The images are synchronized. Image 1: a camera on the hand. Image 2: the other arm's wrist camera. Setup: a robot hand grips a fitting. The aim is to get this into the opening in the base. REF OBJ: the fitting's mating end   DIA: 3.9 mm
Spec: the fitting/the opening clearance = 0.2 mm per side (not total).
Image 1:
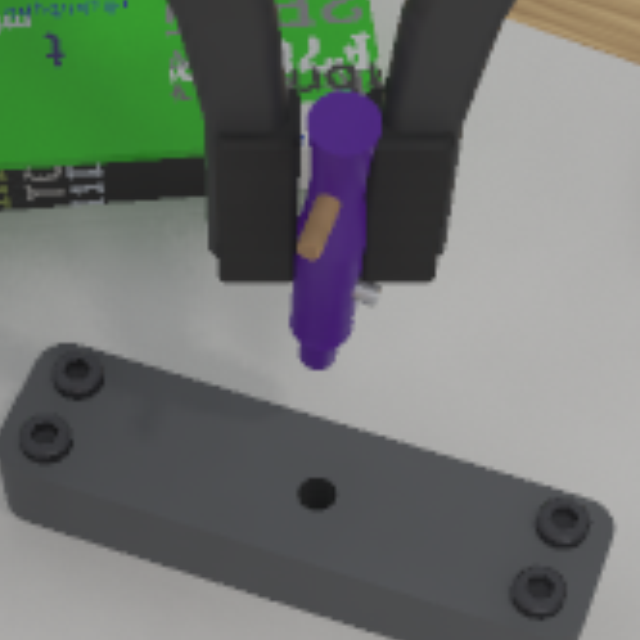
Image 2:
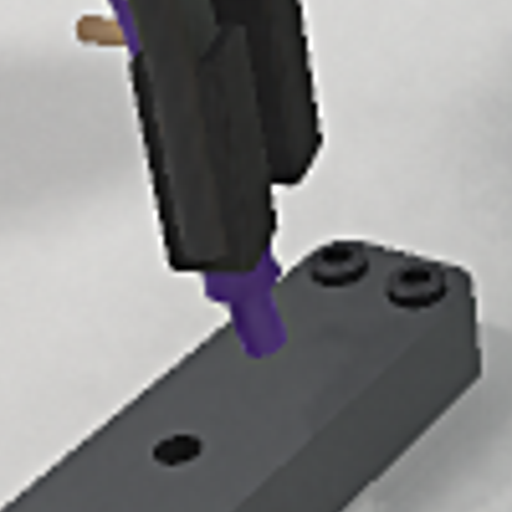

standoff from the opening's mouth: 11.5 mm
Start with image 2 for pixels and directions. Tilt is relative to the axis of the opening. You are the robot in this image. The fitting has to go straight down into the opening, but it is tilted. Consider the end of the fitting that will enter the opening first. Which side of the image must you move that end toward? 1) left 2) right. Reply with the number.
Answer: 1
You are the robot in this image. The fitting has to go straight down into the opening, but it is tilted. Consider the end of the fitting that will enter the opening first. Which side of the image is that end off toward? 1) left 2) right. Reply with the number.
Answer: 2
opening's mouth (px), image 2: [178, 449]
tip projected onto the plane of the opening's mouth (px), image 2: [282, 454]
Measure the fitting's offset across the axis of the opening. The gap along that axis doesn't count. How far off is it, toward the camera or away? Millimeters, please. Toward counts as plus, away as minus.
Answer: +3.5 mm
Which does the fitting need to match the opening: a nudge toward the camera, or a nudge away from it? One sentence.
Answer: It needs a nudge away from the camera.
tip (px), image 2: [265, 344]
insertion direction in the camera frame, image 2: [0.05, 0.85, 0.52]
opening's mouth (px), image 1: [316, 493]
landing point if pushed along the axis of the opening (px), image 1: [314, 422]
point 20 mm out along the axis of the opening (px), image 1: [323, 376]
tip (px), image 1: [317, 354]
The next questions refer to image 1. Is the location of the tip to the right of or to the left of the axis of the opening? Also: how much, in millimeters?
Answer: 0.7 mm left
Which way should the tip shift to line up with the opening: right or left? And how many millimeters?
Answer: 0.7 mm right
